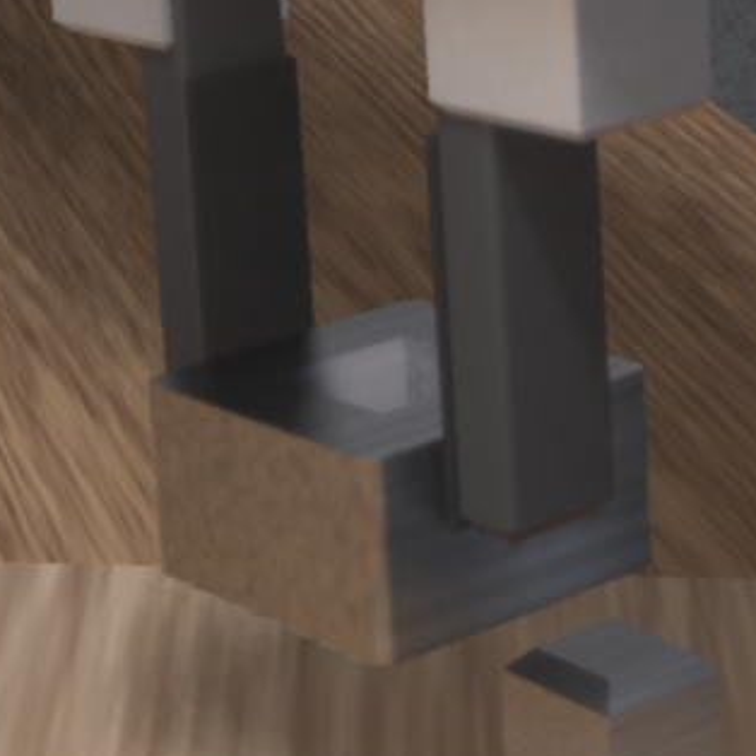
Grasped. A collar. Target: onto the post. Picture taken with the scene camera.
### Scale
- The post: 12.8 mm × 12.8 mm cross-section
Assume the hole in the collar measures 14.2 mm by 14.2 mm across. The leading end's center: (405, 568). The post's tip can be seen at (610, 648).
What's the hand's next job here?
Shift the collar 16.8 mm right and 1.1 mm towards the camera. Then slide it straight on.
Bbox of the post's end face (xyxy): [535, 617, 685, 680]
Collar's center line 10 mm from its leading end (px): (398, 454)
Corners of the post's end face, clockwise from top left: (535, 647), (611, 617), (685, 648), (608, 680)
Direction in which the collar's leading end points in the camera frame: [0.07, 0.98, 0.18]
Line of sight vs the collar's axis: 68 deg
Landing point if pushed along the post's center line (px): (408, 644)
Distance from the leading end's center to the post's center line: 16.9 mm
